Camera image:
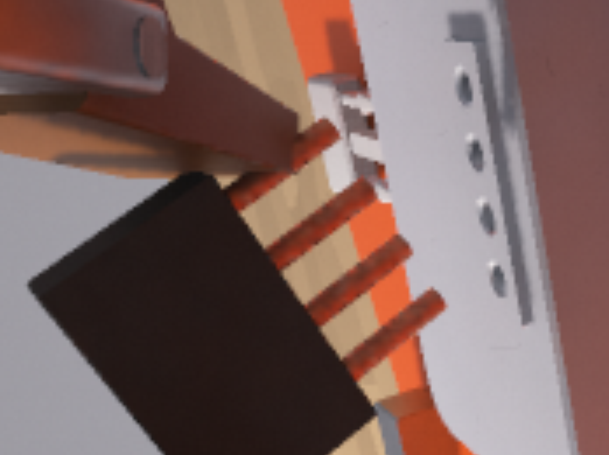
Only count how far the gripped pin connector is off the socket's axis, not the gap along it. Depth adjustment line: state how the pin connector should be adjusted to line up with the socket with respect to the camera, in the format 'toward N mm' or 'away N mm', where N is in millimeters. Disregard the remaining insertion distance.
away 2.9 mm

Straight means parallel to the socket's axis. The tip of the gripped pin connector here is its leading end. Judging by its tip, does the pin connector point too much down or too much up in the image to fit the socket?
up

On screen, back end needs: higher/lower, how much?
Higher, 21°

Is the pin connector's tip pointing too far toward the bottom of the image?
No
